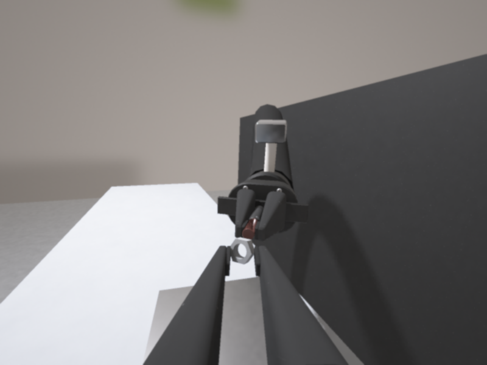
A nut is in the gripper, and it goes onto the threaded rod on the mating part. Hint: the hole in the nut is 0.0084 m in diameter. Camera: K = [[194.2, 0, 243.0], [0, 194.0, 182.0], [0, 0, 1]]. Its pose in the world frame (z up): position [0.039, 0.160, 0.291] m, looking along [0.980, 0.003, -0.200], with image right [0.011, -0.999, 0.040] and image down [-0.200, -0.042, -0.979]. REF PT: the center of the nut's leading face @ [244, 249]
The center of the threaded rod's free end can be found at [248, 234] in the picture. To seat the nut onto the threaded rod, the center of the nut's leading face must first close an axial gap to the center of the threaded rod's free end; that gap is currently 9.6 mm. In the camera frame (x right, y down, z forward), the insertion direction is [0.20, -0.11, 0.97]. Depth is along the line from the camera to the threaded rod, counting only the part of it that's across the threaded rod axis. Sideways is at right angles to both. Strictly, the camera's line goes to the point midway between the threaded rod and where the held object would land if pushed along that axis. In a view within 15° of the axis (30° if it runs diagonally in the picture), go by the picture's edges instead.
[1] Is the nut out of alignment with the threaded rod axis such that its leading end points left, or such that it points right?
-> right
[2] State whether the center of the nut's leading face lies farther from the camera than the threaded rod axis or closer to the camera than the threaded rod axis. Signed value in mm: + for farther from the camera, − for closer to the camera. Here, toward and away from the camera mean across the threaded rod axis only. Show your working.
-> Leading end at [244, 249], threaded rod at [248, 234]
Gap along the axis ≈ 9.6 mm
Pushed straight on, it lands at [247, 242]
Its miss has a component of 7.8 px farther from the camera
Scale that way ≈ 1.45 px/mm
Offset = 7.8 / 1.45 = 5.4 mm
=> 5.4
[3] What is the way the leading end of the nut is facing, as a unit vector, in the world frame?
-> [0.85, -0.42, -0.32]
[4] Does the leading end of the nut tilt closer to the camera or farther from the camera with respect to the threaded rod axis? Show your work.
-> Leading end at [244, 249]
10 mm back along its center line: [237, 252]
If it were straight, that would be at [240, 257]
The difference has a component of 2.5 px closer to the camera
At about 1.67 px/mm, that's 2.5 / 1.67 = 1.5 mm
Its back end leans asin(1.5 / 10) = 9° that way, so its leading end points farther from the camera
=> farther
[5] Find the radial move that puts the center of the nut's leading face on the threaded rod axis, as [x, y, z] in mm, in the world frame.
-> [0.4, -0.2, 5.7]
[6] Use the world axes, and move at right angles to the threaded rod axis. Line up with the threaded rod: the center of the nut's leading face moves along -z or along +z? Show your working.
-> Move right ≈ -1.9 mm, along [-0.21, -0.92, -0.34]
Move farther from the camera ≈ -5.4 mm, along [-0.01, 0.35, -0.94]
z: -1.9 × -0.34 + -5.4 × -0.94 = 5.7 mm
=> +z
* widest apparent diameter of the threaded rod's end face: 12 px
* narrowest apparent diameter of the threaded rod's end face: 11 px
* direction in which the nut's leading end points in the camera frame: [0.42, 0.17, 0.89]
